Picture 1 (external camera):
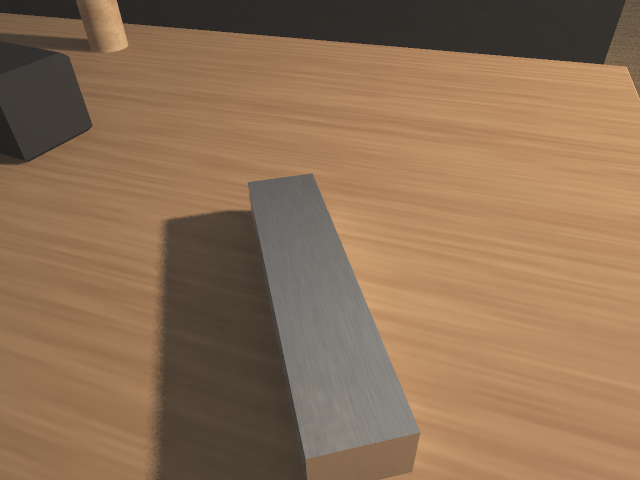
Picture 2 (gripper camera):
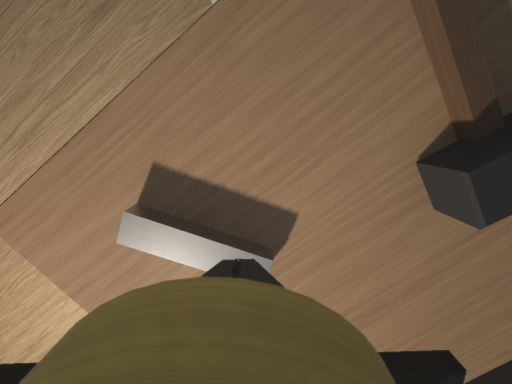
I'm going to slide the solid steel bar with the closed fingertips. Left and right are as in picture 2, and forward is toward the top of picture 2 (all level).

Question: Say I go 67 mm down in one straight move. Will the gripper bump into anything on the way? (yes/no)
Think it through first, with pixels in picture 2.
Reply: Path of the gripper's tip: [238, 266] to [244, 216]
Height above the table: 122 mm to 55 mm
Nothing is in the way.
Answer: no
